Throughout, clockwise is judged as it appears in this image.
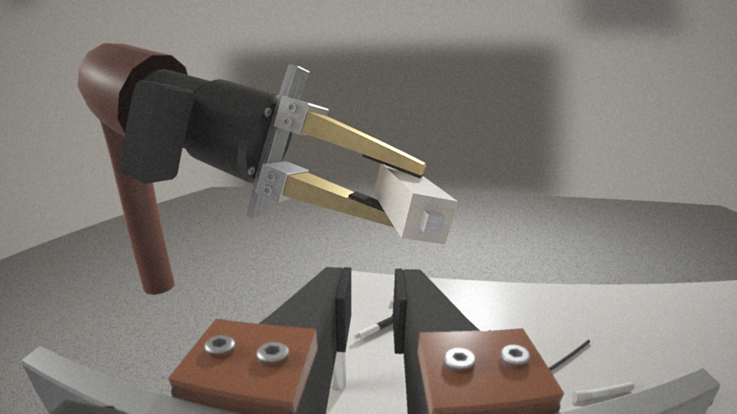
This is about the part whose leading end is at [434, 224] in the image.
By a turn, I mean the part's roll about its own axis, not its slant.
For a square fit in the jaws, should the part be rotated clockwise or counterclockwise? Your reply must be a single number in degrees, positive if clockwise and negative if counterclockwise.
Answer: 7

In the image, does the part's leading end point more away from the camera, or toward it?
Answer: Toward
